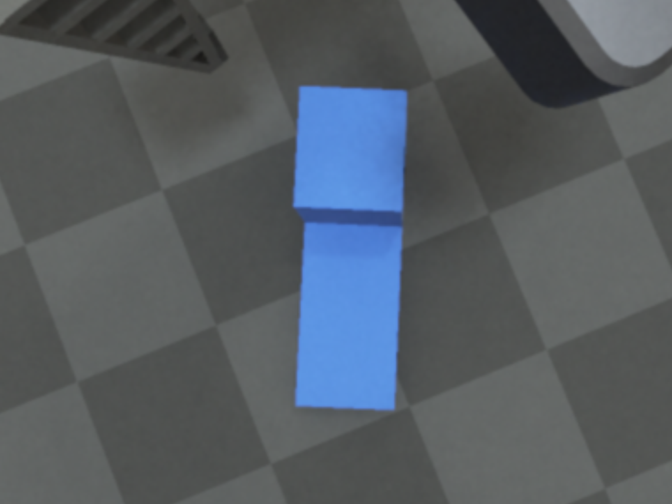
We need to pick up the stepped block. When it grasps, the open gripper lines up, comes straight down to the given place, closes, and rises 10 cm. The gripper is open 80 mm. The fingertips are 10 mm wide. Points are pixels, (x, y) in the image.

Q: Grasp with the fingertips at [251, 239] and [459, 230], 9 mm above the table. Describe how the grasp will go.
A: It's held firmly, and lifts cleanly.
